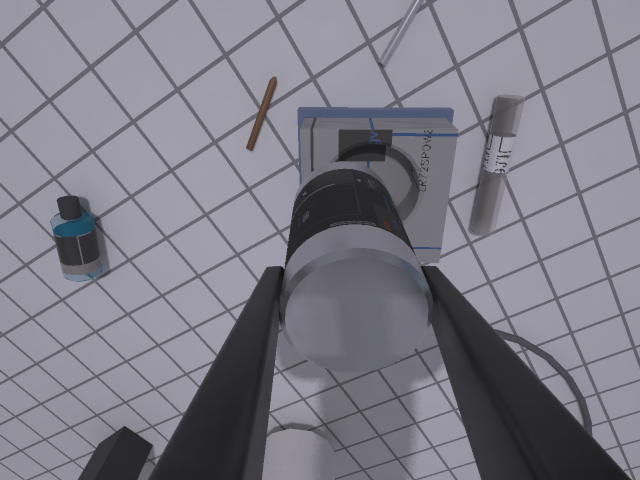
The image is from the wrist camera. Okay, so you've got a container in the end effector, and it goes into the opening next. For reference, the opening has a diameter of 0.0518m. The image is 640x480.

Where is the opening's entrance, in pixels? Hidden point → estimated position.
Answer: [371, 192]

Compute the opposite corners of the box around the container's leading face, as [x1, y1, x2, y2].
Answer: [298, 164, 386, 245]

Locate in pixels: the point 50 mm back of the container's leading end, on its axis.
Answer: [348, 259]

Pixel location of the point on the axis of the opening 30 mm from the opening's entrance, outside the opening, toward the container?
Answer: [375, 215]

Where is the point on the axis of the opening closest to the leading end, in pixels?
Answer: [374, 212]

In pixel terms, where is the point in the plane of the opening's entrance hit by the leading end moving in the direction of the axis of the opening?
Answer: [342, 187]

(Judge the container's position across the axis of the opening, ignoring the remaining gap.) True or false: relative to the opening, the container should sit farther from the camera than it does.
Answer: True

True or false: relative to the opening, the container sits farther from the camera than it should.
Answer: False

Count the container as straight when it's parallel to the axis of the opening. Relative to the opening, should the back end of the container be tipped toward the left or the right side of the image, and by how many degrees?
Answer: Toward the left side, 3 degrees

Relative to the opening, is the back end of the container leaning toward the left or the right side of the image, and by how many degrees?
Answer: Toward the right side, 3 degrees

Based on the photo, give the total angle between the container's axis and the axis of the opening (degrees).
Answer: 3°
